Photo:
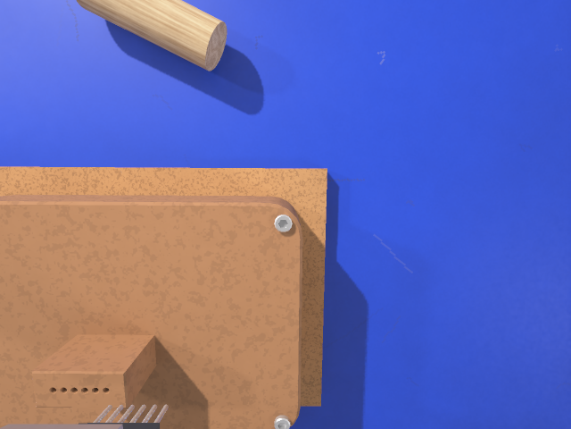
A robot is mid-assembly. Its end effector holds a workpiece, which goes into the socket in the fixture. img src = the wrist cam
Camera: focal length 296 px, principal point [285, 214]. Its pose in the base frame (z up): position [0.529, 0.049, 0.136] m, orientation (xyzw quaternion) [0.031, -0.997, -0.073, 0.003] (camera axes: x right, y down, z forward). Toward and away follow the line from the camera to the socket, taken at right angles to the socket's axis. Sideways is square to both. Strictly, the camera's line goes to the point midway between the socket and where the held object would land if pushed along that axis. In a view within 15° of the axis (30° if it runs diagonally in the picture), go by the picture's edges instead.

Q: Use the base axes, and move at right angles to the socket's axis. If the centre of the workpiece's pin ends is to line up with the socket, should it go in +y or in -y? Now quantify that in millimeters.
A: 0 mm
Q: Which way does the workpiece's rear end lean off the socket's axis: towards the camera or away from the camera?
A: towards
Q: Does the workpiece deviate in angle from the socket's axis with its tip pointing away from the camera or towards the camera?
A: away
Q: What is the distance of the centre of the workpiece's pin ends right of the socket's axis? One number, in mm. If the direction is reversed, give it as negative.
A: 13
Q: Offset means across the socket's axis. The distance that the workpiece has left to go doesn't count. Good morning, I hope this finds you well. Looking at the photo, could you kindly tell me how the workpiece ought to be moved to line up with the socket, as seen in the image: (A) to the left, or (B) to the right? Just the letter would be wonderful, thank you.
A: A
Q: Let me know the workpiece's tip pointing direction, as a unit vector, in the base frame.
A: [-0.01, 0.14, -0.99]
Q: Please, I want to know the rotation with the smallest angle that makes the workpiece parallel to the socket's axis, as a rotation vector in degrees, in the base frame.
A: [-8, 0, 0]
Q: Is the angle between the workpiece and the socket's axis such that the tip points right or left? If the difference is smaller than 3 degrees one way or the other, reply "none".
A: right
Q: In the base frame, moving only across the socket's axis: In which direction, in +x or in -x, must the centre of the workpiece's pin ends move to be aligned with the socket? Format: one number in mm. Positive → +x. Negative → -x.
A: 16
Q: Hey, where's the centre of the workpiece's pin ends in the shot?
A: [138, 406]
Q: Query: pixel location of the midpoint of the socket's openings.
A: [79, 390]
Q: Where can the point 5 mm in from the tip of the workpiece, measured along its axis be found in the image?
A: [126, 422]
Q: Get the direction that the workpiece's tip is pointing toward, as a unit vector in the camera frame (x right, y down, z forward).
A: [0.00, 0.00, 1.00]
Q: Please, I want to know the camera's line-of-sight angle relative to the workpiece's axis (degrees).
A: 39.3
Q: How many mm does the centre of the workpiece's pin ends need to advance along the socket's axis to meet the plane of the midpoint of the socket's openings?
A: 4 mm
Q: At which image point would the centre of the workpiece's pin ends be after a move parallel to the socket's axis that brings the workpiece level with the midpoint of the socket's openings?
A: [146, 393]
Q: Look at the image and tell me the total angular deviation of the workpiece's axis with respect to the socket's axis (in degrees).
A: 8.2
